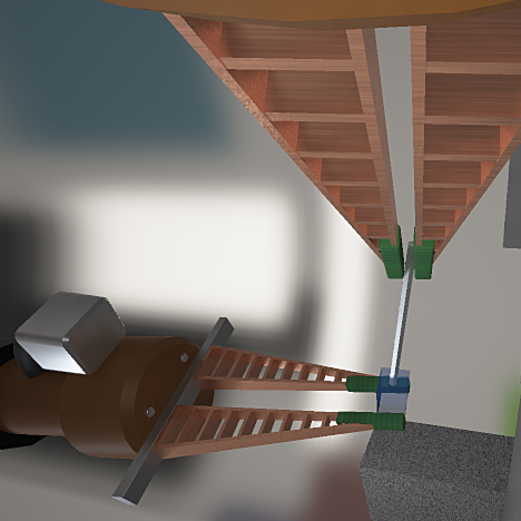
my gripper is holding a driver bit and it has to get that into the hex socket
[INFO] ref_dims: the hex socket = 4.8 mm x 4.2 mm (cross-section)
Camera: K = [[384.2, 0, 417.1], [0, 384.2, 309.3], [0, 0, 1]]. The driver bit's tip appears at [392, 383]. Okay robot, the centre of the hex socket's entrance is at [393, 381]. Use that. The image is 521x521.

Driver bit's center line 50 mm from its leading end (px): [405, 296]

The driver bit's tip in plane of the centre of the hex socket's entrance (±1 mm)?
Yes

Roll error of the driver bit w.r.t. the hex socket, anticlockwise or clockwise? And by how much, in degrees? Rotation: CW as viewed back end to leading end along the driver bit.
Hard to tell from this view: probably between 11.0 degrees clockwise and 25.0 degrees anticlockwise. I'd look again from closer, or from another side.

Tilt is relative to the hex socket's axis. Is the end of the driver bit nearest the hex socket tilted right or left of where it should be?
left

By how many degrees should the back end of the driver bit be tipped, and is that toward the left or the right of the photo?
4.4°, toward the left.
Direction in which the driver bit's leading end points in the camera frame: [-0.14, 0.81, 0.57]

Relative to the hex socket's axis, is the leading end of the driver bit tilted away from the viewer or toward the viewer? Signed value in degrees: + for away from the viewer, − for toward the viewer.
-11.6

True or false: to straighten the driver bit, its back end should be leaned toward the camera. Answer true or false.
true
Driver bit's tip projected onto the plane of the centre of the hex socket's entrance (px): [392, 383]

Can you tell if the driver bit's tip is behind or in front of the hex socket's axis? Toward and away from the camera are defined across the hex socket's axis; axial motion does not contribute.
In front

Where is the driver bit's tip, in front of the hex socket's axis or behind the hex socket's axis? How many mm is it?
In front, 1 mm
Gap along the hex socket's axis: 1 mm
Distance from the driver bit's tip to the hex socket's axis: 1 mm
